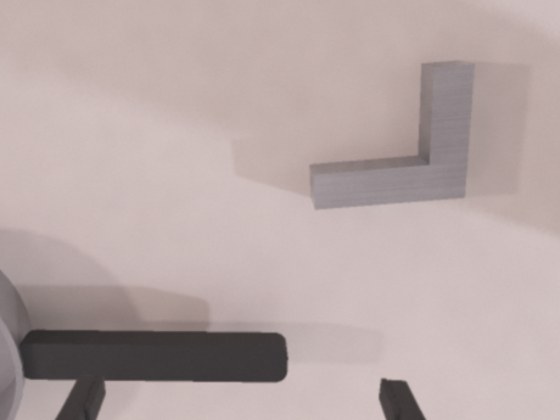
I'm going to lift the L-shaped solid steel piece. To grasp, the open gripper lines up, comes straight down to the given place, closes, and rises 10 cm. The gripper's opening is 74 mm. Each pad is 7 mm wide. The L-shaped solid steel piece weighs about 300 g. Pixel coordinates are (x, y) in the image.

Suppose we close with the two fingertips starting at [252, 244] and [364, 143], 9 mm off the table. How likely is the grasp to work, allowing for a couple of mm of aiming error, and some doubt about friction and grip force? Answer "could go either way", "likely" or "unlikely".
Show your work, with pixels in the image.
Way in: clear.
The fingers overlap it by 10 mm from their tips.
They only catch its edge, so the first finger pushes it aside.
Answer: unlikely
